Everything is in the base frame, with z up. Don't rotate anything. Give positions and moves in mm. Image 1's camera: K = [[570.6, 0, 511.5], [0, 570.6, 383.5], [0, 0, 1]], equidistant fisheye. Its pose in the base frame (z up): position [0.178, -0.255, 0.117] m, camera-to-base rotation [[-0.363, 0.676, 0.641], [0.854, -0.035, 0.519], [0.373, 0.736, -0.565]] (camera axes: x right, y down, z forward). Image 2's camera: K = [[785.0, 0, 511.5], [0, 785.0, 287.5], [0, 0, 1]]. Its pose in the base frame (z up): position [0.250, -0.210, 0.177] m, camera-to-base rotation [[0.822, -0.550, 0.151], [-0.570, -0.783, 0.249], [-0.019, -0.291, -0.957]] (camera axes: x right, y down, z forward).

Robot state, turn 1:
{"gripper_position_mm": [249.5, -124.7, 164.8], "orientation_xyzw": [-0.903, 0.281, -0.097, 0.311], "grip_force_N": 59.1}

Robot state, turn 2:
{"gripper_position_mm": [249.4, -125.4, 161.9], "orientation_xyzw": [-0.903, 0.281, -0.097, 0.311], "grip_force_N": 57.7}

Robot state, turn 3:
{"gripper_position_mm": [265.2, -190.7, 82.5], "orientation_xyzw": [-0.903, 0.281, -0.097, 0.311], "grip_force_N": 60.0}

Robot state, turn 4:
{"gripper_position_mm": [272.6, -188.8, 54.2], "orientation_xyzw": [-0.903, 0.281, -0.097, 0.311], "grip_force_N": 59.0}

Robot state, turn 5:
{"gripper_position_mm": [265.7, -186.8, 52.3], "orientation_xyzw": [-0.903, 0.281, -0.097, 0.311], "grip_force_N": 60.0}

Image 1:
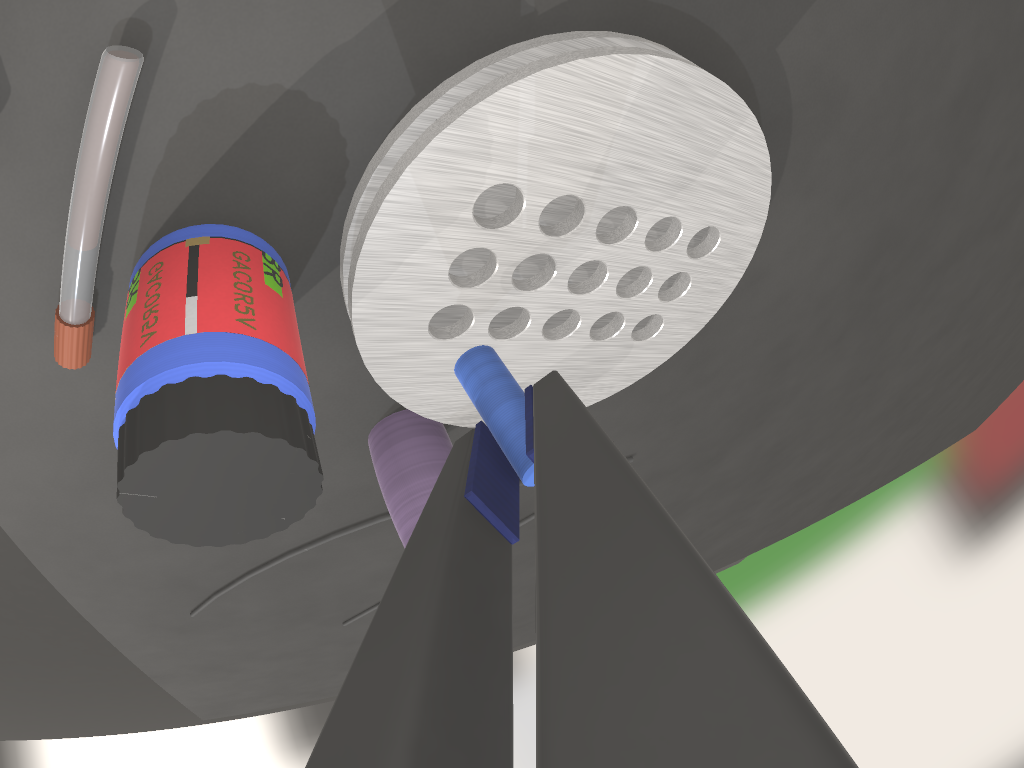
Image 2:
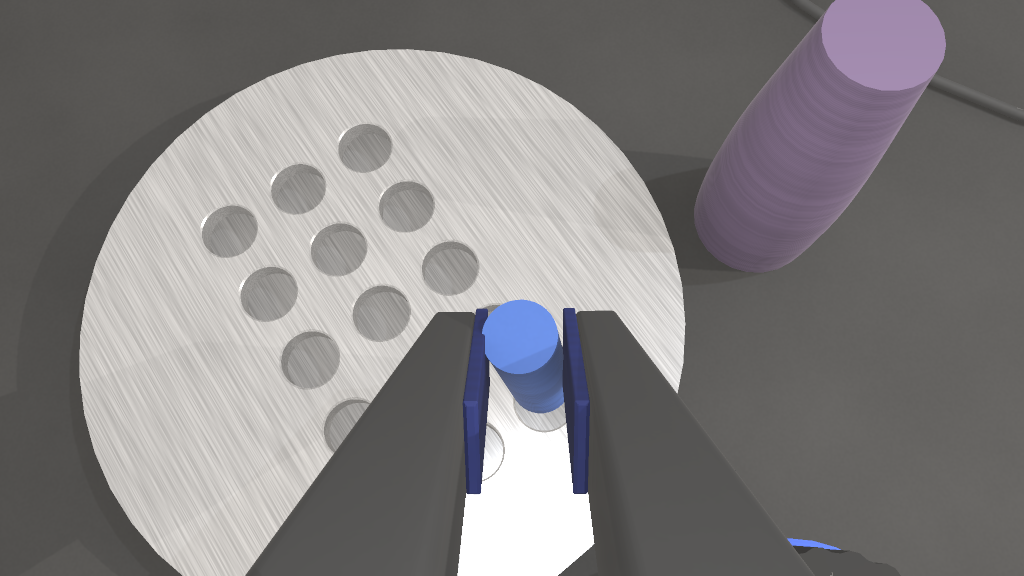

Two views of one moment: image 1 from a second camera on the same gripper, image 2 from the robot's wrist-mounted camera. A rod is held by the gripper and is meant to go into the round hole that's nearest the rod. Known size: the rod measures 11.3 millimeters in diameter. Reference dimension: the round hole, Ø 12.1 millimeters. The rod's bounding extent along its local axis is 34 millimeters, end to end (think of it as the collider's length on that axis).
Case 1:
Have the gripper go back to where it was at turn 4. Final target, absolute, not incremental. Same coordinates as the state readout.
[272.6, -188.8, 54.2]
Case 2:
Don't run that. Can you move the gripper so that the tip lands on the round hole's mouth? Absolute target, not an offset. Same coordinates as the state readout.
[265.9, -188.1, 37.8]
